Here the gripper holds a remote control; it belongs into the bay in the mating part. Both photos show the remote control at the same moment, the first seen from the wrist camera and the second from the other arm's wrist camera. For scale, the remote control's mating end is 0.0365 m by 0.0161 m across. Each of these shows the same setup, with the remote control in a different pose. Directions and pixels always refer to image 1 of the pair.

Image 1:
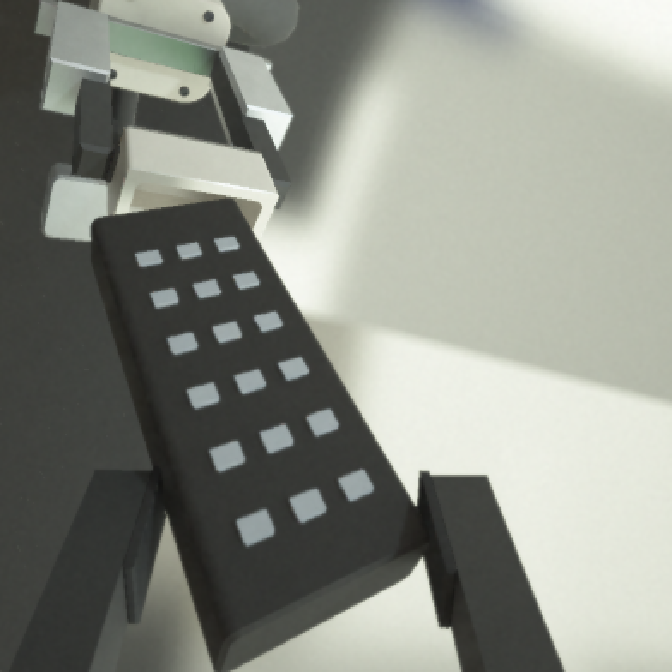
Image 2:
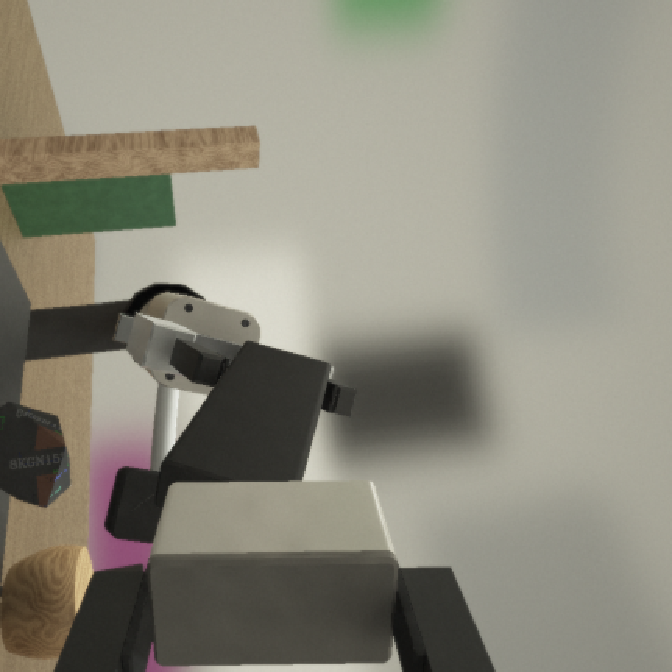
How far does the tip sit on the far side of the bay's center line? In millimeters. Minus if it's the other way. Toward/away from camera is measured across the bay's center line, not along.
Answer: -12
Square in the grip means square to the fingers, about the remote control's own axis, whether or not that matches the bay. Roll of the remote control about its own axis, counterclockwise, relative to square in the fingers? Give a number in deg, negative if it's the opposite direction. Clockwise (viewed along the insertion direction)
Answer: -11.3
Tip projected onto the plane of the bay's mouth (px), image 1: [158, 188]

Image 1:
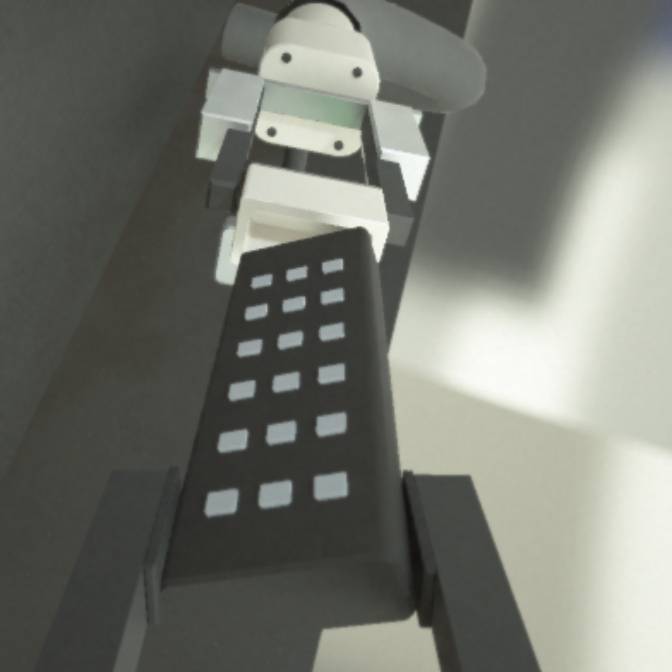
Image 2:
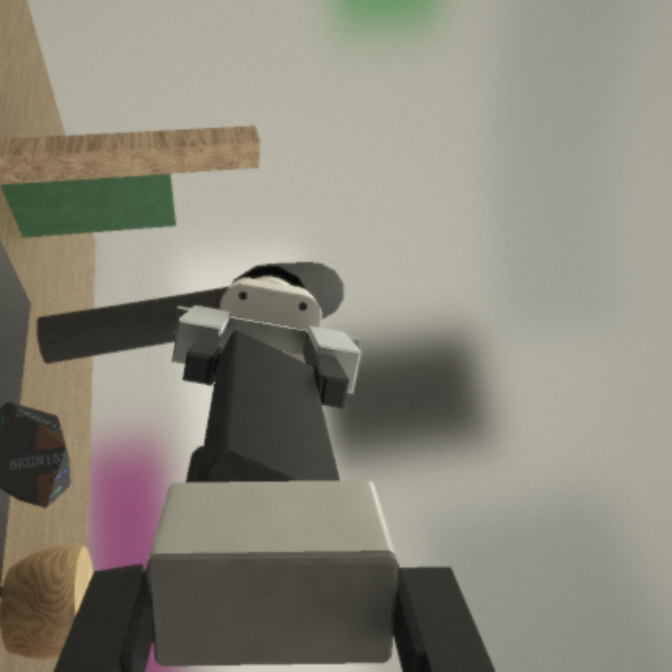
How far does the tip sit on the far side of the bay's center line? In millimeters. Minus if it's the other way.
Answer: -4
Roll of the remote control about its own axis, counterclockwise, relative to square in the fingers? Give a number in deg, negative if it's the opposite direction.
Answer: 17.7
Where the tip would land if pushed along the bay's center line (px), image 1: [310, 234]

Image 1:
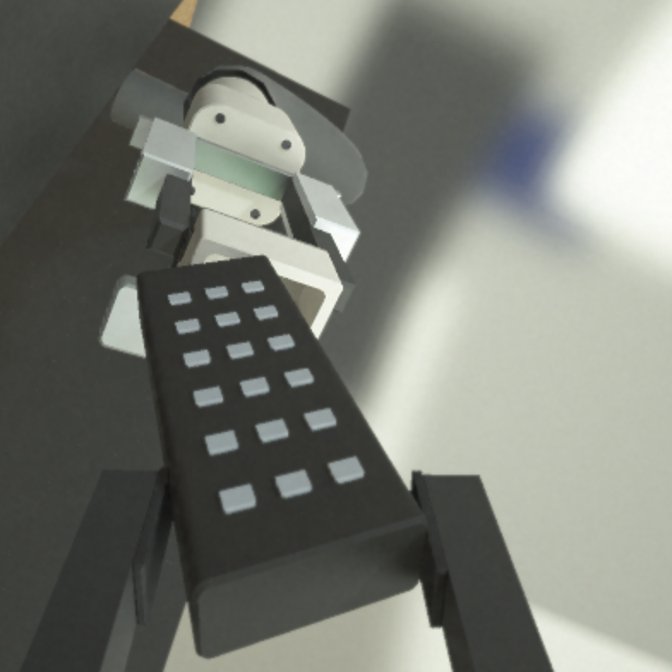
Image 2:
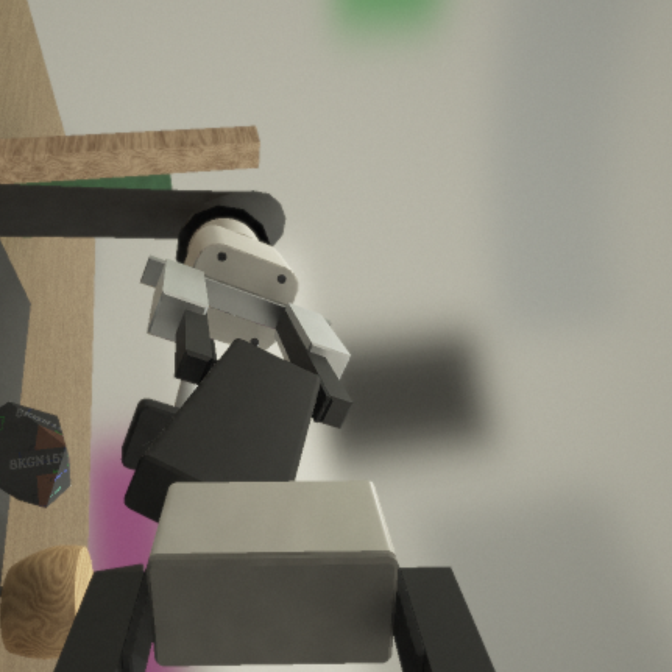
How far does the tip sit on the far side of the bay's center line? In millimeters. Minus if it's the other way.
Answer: -7
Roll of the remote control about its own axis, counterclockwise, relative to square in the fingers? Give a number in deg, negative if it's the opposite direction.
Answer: -0.1
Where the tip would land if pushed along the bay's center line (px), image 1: [205, 279]

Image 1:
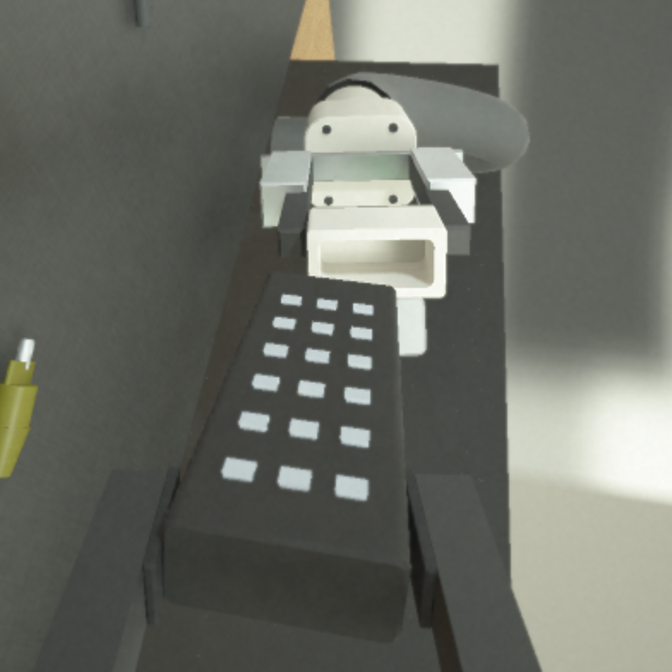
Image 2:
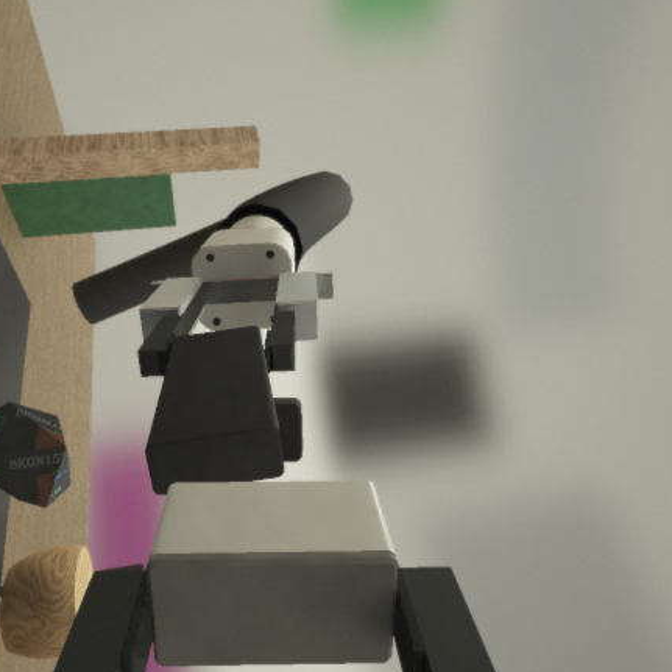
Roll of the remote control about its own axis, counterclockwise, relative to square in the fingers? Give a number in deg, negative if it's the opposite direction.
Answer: -3.2
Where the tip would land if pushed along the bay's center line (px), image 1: [330, 263]
